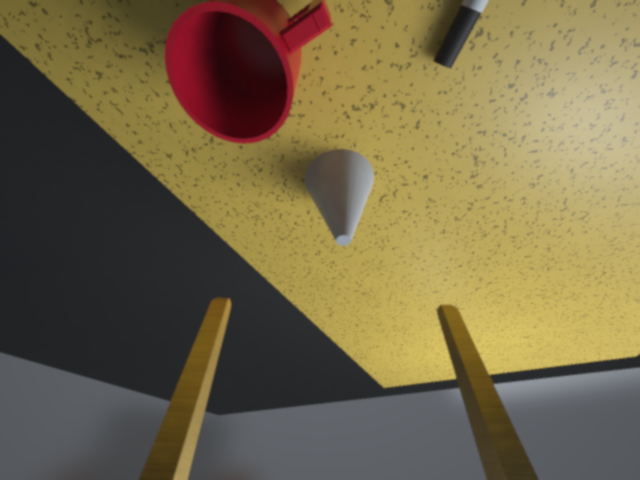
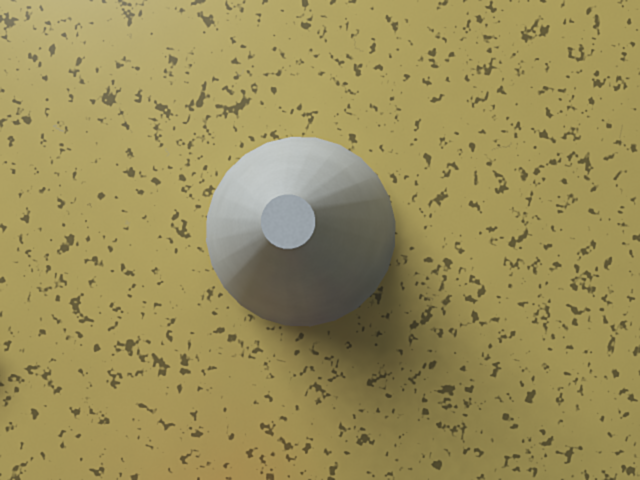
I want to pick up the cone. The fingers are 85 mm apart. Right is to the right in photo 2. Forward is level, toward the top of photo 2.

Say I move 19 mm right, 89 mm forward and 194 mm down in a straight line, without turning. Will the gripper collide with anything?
Yes.
